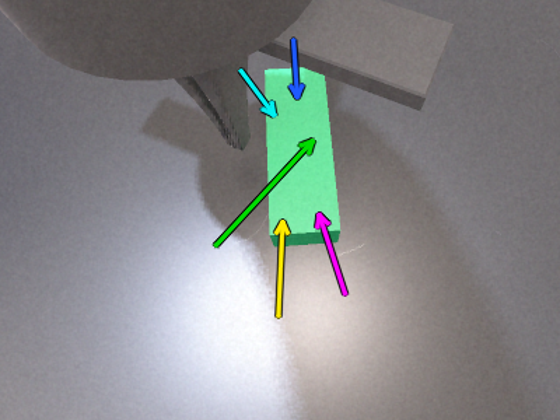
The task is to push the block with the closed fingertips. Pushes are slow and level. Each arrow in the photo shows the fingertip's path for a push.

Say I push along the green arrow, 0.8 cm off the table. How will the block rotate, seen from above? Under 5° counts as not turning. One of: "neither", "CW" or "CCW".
CCW
